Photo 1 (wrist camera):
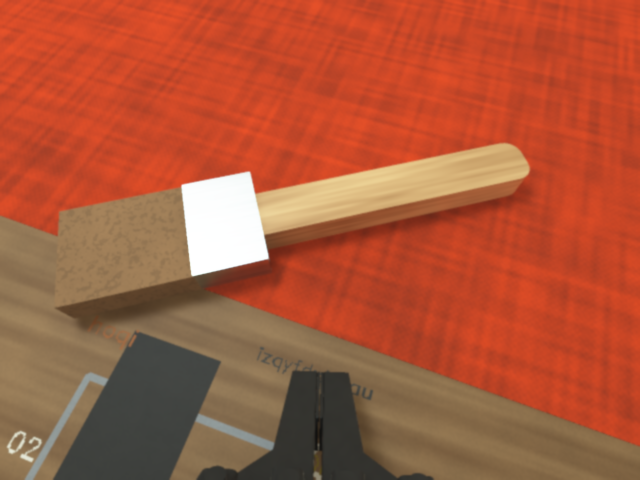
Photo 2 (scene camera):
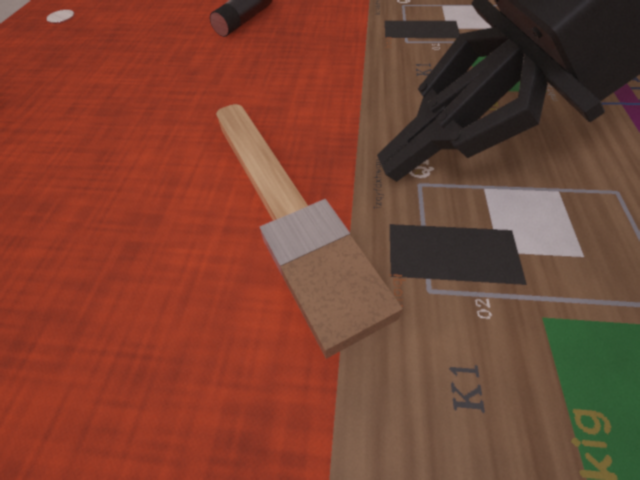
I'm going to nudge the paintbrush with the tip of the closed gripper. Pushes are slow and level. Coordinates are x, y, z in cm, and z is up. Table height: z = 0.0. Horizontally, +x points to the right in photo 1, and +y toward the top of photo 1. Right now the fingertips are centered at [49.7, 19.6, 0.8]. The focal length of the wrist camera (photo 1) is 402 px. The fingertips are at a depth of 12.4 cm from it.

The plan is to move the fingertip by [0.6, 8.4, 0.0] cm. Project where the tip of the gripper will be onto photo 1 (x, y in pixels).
[333, 168]

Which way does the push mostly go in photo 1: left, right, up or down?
up

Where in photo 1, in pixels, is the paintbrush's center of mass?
[269, 219]

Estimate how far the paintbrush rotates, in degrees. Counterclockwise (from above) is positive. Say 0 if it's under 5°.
21

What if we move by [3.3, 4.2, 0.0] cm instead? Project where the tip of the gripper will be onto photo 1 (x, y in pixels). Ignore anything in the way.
[412, 263]

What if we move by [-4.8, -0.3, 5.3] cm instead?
[66, 362]
